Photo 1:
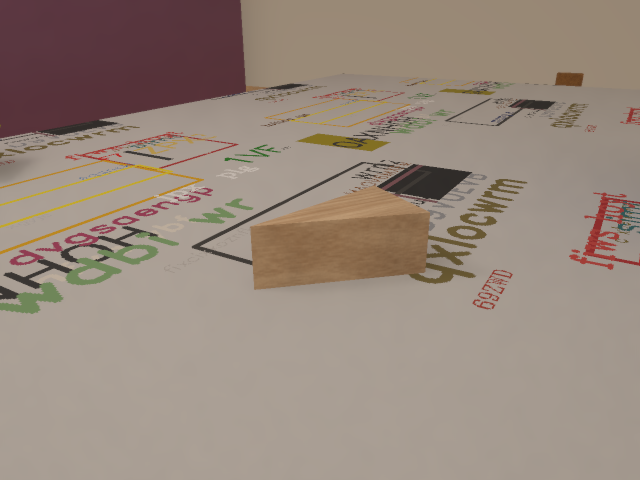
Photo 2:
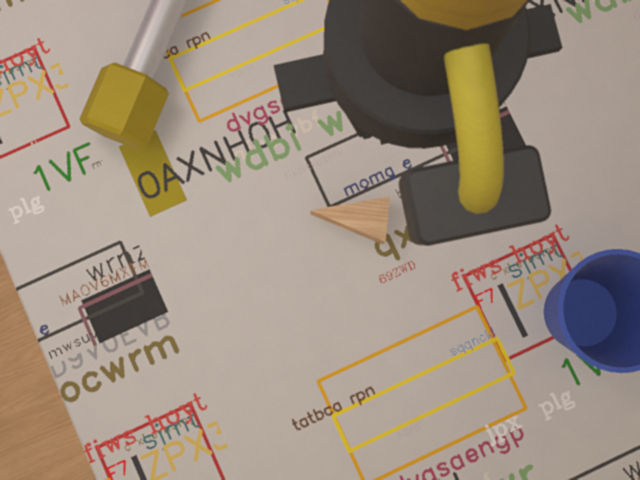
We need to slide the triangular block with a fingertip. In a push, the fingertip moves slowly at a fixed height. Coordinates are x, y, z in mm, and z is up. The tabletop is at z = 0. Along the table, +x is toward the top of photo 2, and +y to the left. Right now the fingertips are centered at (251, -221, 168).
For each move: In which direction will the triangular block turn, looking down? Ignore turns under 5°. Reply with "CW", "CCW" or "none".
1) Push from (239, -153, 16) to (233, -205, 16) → none
